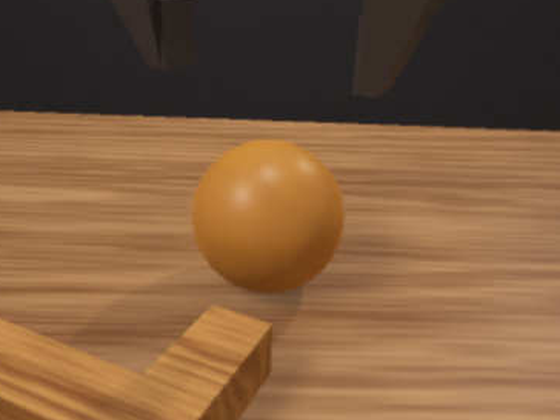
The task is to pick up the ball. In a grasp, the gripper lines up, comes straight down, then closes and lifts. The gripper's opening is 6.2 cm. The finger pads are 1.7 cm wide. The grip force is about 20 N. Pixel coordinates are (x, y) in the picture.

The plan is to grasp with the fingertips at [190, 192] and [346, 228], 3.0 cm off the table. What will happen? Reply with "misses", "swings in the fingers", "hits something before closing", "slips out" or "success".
success
